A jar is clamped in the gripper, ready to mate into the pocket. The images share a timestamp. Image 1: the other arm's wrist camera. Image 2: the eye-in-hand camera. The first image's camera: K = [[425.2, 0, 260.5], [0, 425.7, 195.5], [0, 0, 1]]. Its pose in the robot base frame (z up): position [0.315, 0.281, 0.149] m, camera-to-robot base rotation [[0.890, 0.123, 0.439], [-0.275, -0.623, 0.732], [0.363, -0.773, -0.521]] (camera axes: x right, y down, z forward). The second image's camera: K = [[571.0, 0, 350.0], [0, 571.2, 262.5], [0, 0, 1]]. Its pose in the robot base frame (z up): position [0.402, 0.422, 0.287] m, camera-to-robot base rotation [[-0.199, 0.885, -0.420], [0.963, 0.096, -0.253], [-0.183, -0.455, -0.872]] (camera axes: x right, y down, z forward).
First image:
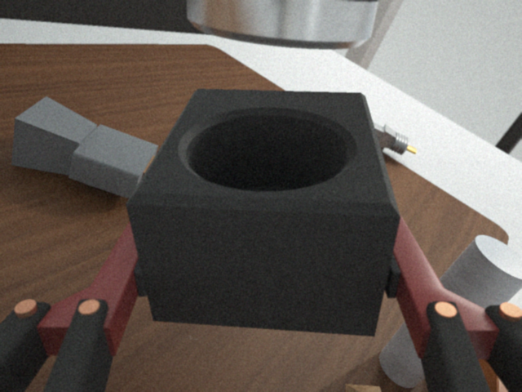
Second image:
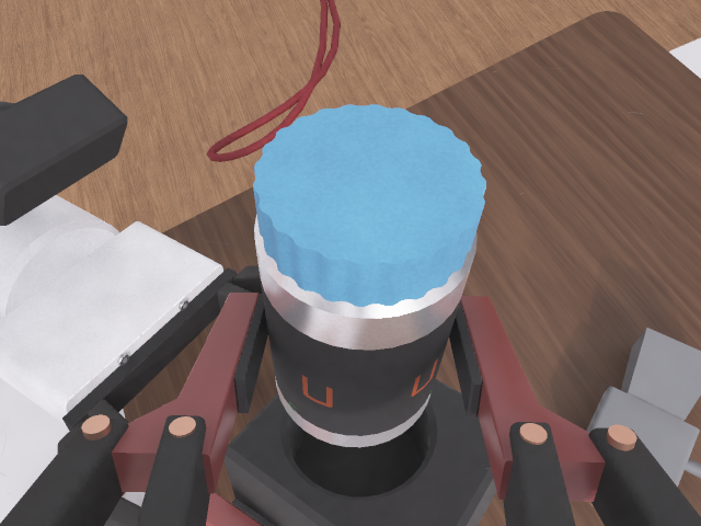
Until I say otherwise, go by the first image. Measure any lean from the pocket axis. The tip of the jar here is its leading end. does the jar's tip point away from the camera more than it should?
no

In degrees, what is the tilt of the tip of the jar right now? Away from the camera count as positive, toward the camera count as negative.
-6.0°

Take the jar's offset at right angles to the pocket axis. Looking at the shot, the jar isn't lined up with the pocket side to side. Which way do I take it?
Left

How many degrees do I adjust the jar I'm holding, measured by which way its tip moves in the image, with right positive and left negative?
5.9°

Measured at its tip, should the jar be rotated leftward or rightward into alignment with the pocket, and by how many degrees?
Rightward, 5.9°
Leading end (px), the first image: (278, 33)
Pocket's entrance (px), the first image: (267, 142)
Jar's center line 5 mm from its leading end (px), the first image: (280, 11)
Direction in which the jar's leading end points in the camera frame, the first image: [-0.09, 0.87, 0.48]
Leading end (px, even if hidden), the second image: (354, 373)
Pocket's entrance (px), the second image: (358, 423)
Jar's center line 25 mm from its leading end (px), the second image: (357, 327)
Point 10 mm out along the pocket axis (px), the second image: (358, 406)
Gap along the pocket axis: 30.8 mm
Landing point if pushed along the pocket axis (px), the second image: (353, 429)
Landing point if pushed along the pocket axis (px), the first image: (277, 142)

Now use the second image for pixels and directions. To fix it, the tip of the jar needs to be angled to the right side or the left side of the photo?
It needs to be angled to the right side.

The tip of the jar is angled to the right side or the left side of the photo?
It is angled to the left side.
